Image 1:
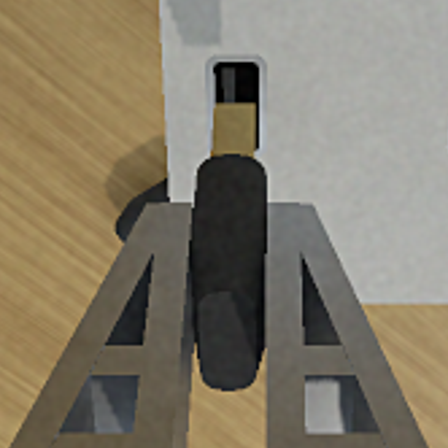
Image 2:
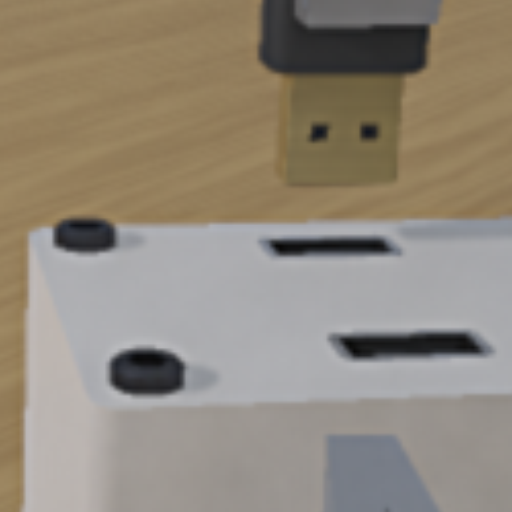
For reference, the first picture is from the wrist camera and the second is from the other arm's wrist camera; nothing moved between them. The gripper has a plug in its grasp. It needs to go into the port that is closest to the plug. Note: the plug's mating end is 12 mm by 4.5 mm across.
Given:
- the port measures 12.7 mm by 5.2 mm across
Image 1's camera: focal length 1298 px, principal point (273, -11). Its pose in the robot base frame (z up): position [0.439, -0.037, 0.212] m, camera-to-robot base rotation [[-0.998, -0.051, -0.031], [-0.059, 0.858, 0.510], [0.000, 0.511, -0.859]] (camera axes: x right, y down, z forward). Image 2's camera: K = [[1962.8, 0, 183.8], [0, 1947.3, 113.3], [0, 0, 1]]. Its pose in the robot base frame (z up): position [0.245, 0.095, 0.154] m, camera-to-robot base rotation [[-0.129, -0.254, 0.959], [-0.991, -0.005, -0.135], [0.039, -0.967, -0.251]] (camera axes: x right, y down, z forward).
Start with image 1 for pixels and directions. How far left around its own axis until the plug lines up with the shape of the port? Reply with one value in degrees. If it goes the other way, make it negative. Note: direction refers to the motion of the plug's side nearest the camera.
0
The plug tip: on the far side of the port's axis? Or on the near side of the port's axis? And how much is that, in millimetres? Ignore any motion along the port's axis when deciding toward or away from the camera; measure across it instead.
0 mm
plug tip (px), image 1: (235, 146)
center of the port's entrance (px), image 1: (237, 107)
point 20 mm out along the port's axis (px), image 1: (232, 221)
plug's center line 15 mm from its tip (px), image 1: (231, 236)
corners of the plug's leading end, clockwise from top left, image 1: (214, 102), (255, 102), (256, 188), (216, 188)
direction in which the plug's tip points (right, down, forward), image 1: [0.00, -0.51, 0.86]
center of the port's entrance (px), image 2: (330, 246)
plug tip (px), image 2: (335, 179)
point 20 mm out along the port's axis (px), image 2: (341, 63)
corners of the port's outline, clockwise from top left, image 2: (265, 240), (381, 237), (395, 253), (277, 256)
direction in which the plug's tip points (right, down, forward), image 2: [-0.04, 0.97, 0.25]
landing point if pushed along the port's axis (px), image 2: (331, 246)
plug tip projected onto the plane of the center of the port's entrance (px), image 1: (237, 106)
